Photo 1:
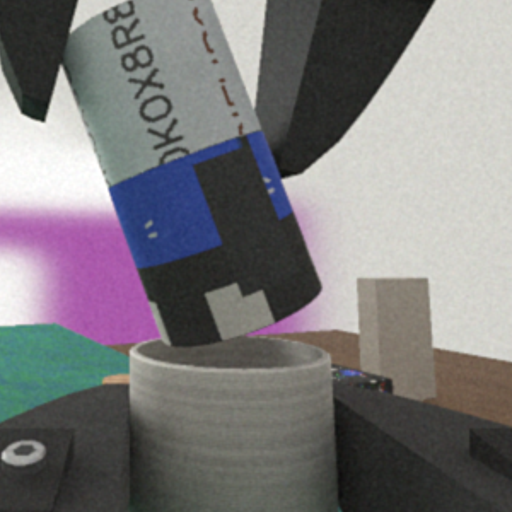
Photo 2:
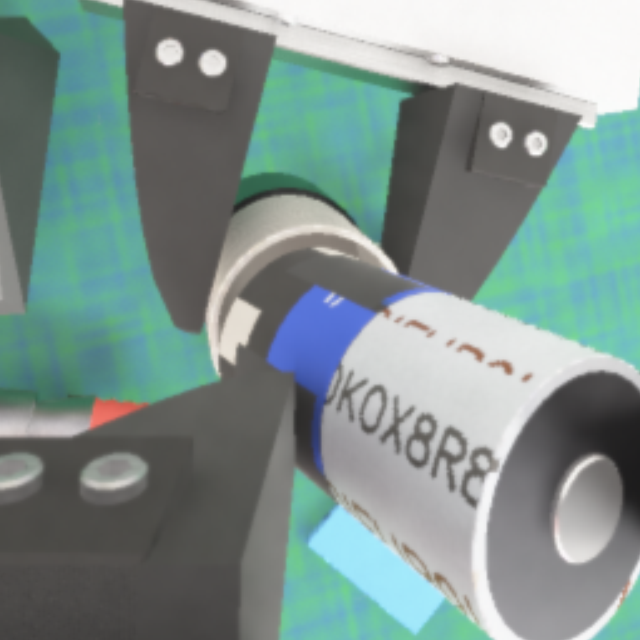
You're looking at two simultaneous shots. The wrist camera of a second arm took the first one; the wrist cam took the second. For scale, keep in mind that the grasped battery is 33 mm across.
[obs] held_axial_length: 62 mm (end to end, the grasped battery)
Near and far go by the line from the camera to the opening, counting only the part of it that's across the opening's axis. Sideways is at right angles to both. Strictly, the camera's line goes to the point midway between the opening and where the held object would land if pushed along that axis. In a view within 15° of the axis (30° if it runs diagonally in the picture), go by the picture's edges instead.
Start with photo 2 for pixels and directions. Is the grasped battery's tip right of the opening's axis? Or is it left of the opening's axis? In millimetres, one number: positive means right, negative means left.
-2.6
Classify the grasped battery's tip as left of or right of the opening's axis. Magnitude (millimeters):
left, 2.6 mm
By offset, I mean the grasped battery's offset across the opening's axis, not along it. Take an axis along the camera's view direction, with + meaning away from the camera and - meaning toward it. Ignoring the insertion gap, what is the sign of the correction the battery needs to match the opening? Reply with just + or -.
+
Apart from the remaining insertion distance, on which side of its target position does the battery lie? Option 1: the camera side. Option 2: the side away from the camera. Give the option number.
1
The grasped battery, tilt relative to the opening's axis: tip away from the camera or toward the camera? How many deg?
toward, 10 degrees
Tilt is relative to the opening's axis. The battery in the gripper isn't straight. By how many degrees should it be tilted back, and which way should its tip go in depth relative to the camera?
10°, tip away from the camera
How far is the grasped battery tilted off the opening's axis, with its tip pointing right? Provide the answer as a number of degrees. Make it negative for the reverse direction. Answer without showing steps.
-19
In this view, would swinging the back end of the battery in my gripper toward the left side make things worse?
No
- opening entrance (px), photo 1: x=227, y=349
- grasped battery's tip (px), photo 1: x=241, y=311
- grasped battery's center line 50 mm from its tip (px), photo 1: x=152, y=78
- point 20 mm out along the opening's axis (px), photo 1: x=224, y=245
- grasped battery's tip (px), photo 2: x=303, y=340
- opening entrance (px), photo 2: x=312, y=326
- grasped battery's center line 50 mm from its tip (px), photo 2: x=510, y=462
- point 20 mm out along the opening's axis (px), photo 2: x=335, y=368
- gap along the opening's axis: 7.1 mm
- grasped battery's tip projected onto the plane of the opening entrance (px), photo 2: x=296, y=326
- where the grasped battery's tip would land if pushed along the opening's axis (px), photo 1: x=242, y=349
